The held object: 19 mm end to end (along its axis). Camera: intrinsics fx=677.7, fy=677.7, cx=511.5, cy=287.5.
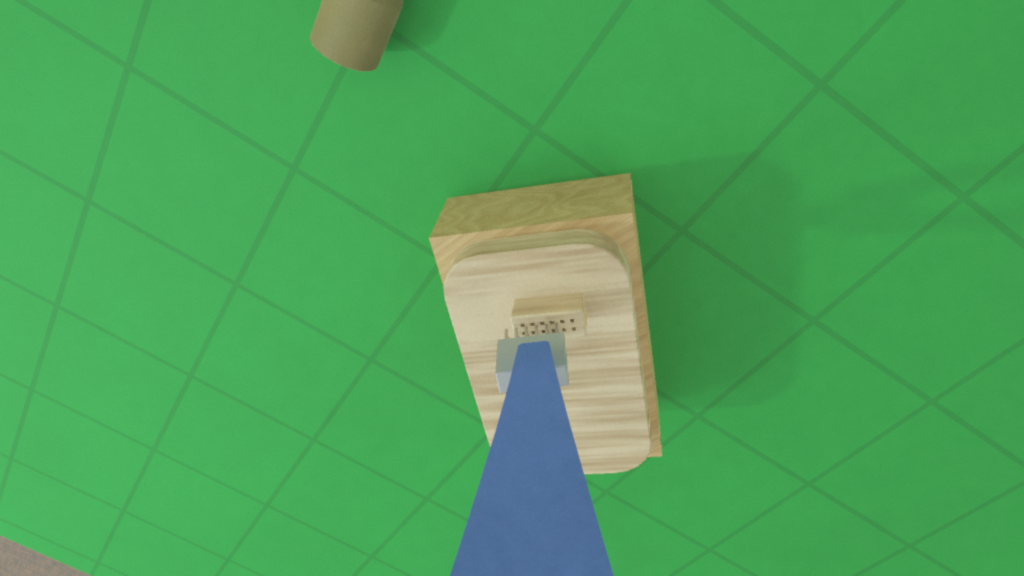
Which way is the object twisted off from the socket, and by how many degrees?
Clockwise, 2°

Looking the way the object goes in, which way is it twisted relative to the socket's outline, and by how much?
Clockwise, 2°

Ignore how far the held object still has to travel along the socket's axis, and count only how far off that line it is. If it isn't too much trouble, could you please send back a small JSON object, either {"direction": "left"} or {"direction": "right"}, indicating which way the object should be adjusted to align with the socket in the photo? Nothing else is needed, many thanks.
{"direction": "right"}

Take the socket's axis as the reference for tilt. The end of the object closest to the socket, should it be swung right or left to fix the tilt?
It should be swung right.

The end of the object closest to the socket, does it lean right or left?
It leans left.

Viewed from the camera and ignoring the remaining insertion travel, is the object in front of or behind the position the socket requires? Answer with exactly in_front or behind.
behind

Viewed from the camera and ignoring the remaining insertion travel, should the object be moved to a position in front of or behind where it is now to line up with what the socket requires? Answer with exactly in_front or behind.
in_front
